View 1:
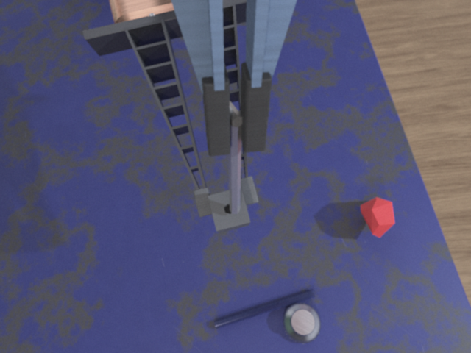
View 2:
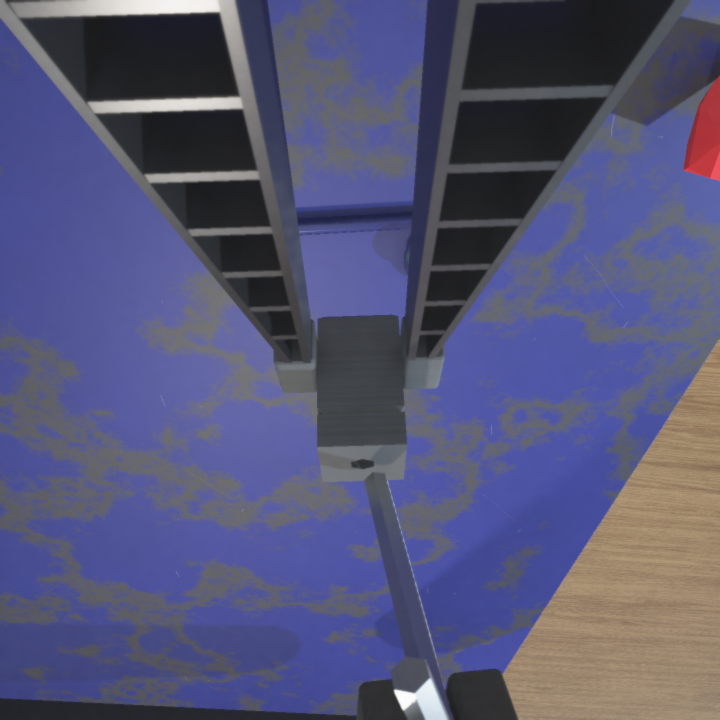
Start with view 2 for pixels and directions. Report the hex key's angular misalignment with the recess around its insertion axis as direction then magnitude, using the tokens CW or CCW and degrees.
CCW 13.3
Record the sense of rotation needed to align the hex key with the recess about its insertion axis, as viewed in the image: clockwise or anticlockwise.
clockwise
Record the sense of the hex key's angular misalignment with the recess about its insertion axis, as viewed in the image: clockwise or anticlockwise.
anticlockwise
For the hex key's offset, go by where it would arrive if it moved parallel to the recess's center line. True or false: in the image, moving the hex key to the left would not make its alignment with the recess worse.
True
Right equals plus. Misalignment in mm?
2.8 mm
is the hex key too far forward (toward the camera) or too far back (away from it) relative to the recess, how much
too far back, 2.0 mm
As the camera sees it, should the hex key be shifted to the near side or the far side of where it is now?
the near side
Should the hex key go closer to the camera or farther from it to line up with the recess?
Closer
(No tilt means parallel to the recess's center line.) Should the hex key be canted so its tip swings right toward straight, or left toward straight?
Right
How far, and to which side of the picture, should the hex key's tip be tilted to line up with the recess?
7.7° to the right
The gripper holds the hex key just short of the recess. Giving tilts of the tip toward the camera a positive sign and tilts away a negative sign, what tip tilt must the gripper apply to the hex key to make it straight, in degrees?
+27.9°
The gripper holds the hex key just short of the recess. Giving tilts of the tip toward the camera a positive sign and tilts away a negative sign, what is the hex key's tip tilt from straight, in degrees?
-27.9°
